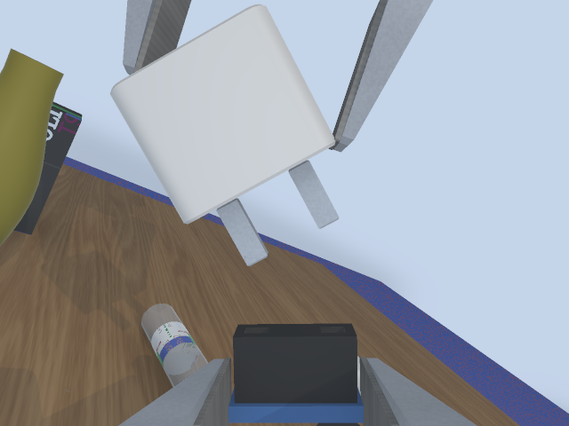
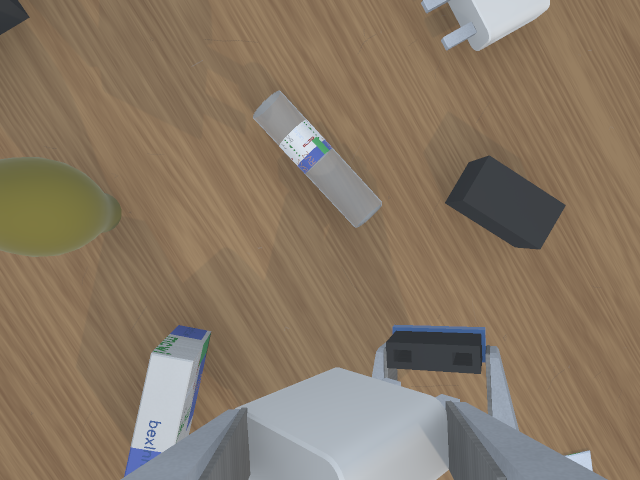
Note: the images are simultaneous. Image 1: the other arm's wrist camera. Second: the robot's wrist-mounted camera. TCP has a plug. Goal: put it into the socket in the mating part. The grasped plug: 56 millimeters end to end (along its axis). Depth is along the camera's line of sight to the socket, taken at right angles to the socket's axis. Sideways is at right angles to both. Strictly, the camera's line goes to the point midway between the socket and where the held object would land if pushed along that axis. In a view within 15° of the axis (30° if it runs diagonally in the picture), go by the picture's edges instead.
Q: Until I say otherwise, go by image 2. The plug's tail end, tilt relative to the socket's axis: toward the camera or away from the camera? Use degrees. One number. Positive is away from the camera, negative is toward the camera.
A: 15

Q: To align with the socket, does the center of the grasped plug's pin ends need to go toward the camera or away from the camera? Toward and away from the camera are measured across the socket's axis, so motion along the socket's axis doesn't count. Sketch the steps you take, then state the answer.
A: Image 2: tip at (421, 393), socket at (431, 357)
Image 1: tip at (293, 242), socket at (294, 329)
Let g be the gap along the axis, d the offset away from image 2's camera, and s the offset to the right in image 2
s ≈ 1.7 mm
In image 2 it looks 11.5 mm out along the axis: 0.31 g + 0.95 d - 0.01 s = 11.5
In image 1 it looks 23.3 mm out along the axis: 0.94 g - 0.32 d - 0.15 s = 23.3
Solving: g = 26.3 mm, d = 3.6 mm
Answer: toward

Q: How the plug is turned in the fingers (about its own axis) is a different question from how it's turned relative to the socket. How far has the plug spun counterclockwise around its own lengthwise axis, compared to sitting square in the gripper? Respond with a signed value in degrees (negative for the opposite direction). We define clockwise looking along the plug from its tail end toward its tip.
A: 3

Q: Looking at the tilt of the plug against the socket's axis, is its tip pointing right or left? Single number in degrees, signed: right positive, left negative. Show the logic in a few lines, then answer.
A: Tip at (421, 393)
50 mm back along its center line: (300, 460)
If it were straight, that would be at (386, 477)
The difference has a component of 88.5 px left
At about 4.48 px/mm, that's 88.5 / 4.48 = 19.8 mm
Its tail end leans asin(19.8 / 50) = 23° that way, so its tip points right
Answer: 23
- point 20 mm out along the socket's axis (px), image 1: (293, 262)
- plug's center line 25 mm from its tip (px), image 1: (249, 161)
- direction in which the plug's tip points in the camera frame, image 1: [0.47, 0.87, 0.10]
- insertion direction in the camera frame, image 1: [0.02, 1.00, 0.07]
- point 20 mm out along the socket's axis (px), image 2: (423, 374)
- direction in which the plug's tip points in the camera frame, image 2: [0.75, -0.11, 0.65]
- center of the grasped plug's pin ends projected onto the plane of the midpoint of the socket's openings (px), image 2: (432, 367)
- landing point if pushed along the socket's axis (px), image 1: (295, 334)
